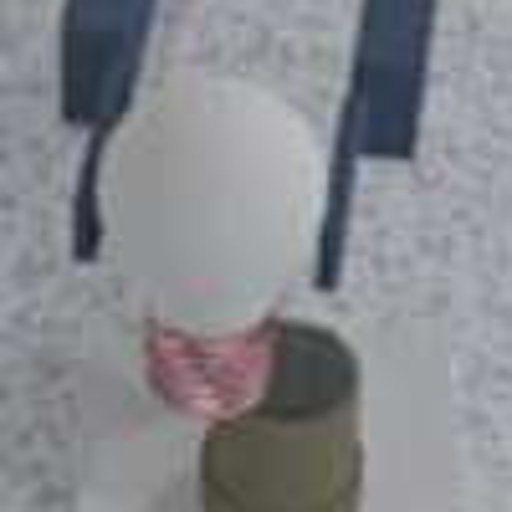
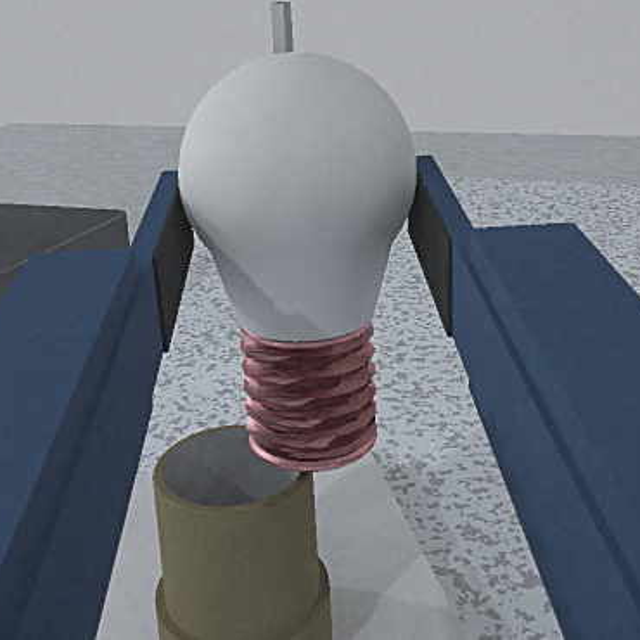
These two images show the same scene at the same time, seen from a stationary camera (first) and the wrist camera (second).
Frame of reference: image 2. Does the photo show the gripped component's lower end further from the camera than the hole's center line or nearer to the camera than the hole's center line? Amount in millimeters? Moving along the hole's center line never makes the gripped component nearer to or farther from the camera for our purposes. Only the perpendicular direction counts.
3 mm further
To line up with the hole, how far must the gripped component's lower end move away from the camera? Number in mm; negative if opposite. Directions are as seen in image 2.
-3
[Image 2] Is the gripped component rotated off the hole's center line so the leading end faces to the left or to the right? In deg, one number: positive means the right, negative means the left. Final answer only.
0
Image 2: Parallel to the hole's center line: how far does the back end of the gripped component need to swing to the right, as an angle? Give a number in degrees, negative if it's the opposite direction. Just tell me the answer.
0
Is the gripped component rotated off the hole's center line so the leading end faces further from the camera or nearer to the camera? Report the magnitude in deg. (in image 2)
1 degree nearer
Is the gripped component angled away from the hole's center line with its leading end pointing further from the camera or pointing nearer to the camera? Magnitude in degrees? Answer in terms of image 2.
1 degree nearer
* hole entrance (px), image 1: (286, 372)
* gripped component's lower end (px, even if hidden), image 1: (207, 373)
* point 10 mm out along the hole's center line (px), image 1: (288, 339)
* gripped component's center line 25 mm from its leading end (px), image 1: (209, 291)
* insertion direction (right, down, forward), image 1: [-0.02, 0.67, 0.74]
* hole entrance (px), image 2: (232, 464)
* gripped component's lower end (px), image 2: (312, 439)
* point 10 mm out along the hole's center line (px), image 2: (228, 416)
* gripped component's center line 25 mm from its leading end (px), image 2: (305, 319)
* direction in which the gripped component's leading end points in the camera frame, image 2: [0.06, 0.98, 0.19]
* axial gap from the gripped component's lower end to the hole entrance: 2 mm
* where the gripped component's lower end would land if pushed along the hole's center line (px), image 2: (313, 448)
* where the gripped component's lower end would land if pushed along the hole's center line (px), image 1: (207, 379)
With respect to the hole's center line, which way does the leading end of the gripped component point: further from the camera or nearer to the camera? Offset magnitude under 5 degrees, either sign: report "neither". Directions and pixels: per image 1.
neither
